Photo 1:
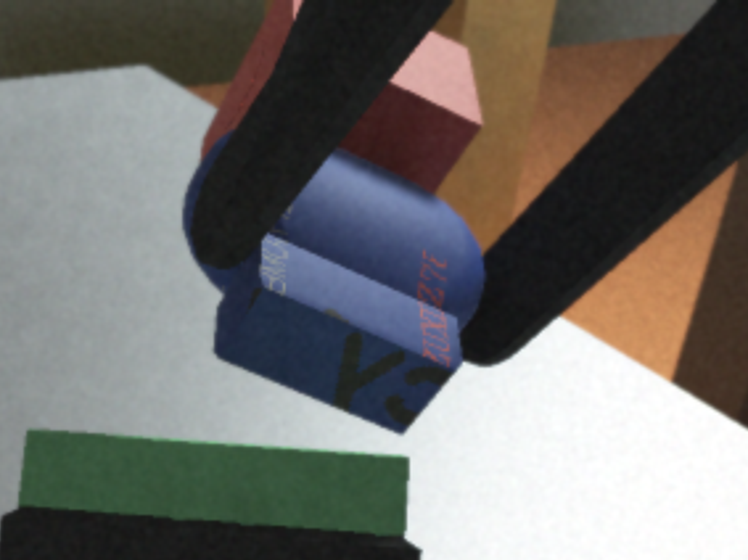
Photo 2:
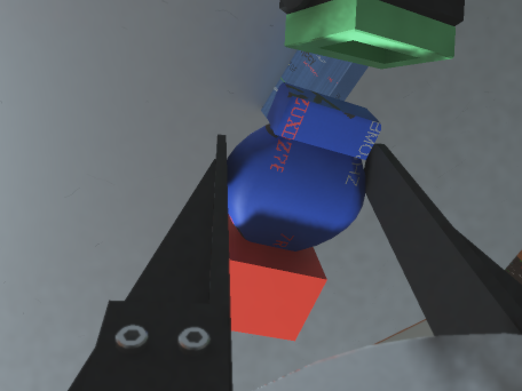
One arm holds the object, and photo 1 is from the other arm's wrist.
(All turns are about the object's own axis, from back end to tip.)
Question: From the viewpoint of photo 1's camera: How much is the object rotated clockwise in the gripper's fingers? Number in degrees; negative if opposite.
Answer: -6
